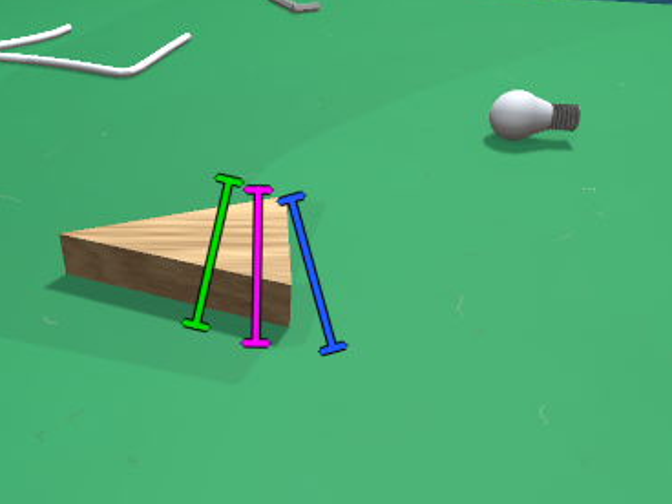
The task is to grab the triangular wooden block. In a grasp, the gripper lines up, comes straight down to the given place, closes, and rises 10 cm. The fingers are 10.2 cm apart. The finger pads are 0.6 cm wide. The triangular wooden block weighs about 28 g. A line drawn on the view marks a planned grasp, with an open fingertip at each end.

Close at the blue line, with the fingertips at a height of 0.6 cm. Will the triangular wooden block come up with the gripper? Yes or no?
No
